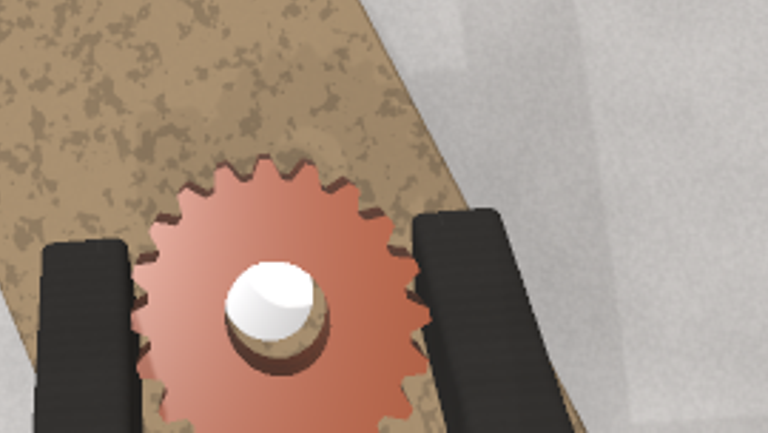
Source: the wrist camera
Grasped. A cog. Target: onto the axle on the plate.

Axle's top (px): x=267, y=290
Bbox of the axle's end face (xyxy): [221, 241, 312, 340]
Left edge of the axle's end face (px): x=221, y=289
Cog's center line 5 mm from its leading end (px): x=276, y=312
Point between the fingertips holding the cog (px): x=271, y=271
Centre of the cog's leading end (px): x=275, y=303
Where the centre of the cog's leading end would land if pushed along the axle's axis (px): x=272, y=287
